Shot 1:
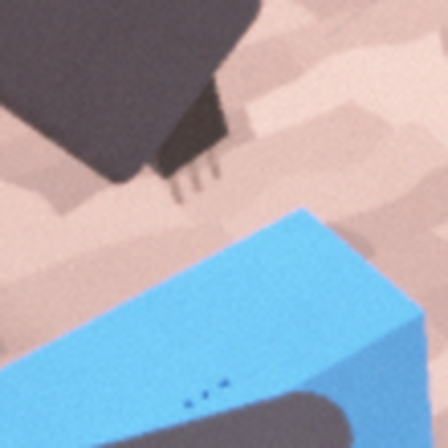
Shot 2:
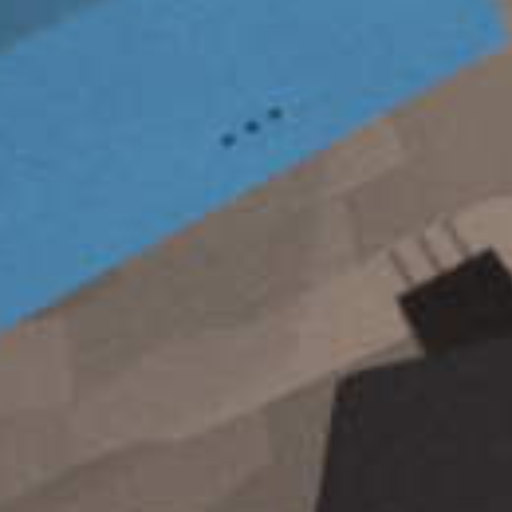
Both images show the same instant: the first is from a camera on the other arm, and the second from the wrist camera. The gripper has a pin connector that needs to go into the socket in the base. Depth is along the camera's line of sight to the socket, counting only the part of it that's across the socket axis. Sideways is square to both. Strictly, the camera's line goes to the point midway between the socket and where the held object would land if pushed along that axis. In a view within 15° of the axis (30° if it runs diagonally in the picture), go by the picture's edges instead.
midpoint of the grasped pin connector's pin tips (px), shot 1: [198, 190]
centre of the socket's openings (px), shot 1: [205, 393]
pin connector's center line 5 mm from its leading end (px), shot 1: [189, 159]
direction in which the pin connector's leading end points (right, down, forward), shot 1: [0.07, 0.52, 0.85]
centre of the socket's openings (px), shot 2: [251, 128]
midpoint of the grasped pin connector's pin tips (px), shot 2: [419, 238]
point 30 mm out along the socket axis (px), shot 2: [391, 264]
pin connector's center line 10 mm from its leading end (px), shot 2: [465, 311]
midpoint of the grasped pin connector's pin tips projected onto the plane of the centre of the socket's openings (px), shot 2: [281, 111]
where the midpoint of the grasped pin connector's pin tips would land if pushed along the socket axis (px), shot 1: [229, 380]
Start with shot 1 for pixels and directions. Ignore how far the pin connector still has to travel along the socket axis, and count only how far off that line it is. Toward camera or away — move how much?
1.6 mm toward the camera.
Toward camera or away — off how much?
1.6 mm away from the camera.
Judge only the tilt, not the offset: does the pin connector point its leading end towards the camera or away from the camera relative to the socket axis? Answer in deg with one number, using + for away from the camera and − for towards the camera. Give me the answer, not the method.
9
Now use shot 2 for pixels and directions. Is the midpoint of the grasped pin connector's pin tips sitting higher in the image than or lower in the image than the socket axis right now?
higher
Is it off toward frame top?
Yes
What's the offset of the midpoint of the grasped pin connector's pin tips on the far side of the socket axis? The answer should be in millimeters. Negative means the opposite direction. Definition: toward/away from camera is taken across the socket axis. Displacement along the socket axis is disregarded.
1.2
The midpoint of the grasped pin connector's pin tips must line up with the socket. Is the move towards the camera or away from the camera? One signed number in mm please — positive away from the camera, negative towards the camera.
-1.2
